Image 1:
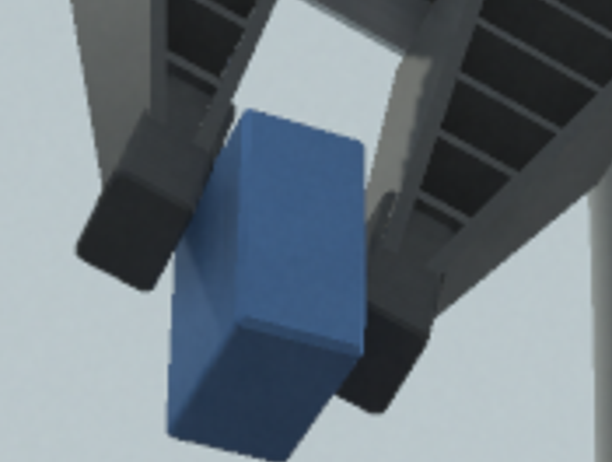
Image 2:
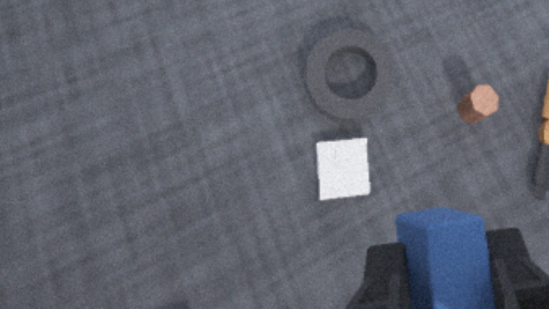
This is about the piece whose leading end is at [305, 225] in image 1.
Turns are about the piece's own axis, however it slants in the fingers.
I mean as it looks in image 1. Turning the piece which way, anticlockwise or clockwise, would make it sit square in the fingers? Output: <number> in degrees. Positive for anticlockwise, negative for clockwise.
-17

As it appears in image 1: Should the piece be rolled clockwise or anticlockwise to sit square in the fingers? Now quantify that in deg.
Clockwise, 17 degrees

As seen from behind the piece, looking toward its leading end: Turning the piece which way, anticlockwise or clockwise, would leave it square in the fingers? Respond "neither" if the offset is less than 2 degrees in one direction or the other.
Anticlockwise

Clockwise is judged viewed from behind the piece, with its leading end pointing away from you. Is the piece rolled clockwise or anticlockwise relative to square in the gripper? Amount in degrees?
Clockwise, 17 degrees
